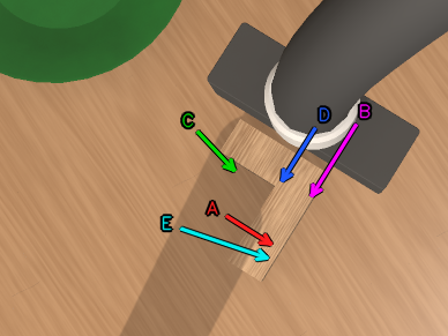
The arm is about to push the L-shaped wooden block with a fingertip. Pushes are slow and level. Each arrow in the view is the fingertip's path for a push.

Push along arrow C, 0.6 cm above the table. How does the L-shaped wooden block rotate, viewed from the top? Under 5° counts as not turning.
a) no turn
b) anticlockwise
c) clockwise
a
